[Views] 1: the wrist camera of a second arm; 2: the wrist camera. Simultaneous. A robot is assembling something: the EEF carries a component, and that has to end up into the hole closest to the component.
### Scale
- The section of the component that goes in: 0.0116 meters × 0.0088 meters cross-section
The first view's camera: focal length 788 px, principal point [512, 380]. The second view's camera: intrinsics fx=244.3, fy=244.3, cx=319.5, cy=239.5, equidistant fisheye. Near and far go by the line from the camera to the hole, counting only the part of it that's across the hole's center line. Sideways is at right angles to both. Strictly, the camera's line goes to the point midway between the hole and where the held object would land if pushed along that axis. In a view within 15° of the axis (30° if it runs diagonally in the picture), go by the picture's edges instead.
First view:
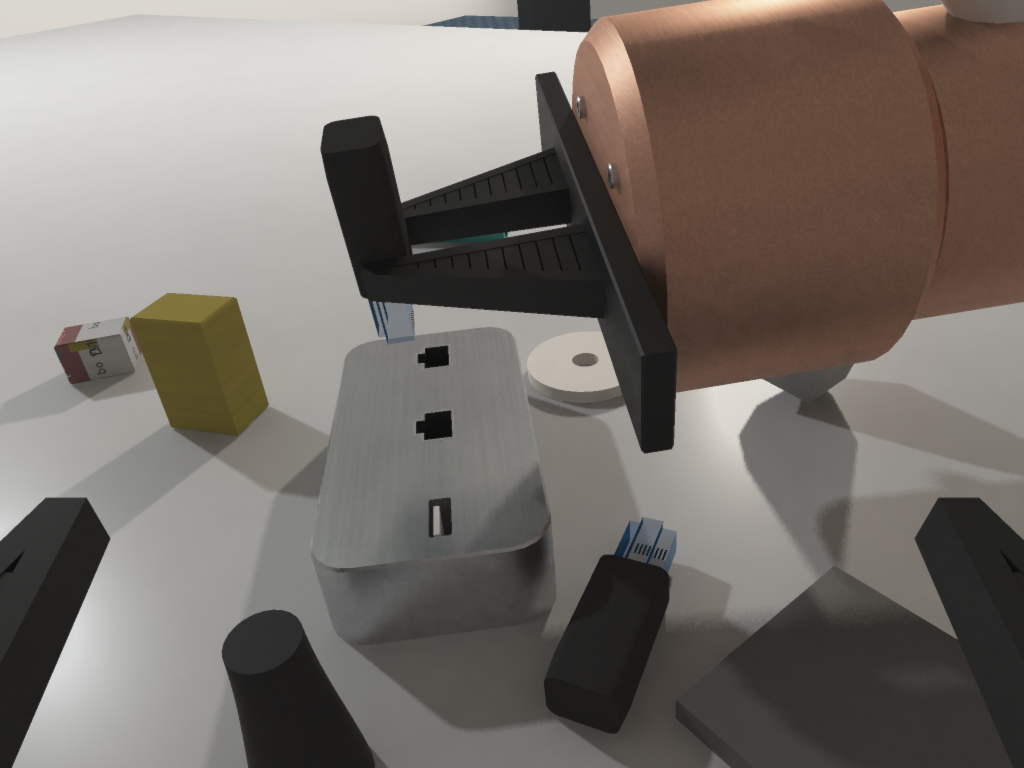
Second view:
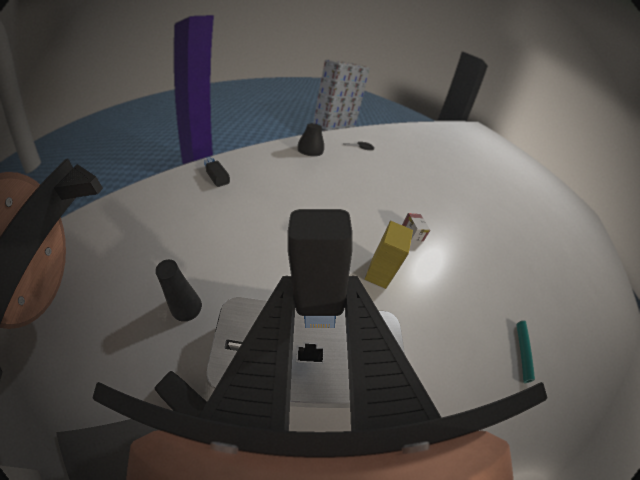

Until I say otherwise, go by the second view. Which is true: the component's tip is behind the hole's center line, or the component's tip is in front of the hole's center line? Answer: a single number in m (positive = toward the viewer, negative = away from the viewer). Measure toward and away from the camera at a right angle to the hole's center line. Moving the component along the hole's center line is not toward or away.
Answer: -0.0045
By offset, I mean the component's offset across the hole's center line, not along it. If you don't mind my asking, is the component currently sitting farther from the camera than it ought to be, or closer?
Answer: farther
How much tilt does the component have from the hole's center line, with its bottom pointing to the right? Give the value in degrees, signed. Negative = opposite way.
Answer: 10
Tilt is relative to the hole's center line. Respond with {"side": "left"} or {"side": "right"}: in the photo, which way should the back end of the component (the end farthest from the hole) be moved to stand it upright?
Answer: {"side": "right"}
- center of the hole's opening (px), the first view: [438, 424]
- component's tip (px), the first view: [401, 328]
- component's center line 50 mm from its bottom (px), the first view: [351, 135]
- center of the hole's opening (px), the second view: [310, 354]
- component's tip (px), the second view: [320, 321]
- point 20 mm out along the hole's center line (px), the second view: [316, 341]
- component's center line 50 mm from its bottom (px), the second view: [320, 224]
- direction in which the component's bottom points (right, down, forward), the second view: [0.00, 0.73, 0.68]
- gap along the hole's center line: 0.0300 m
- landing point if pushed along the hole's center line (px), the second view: [310, 345]
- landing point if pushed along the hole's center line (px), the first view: [419, 427]
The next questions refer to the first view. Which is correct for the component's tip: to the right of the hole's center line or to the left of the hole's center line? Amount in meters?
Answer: left, 0.0049 m
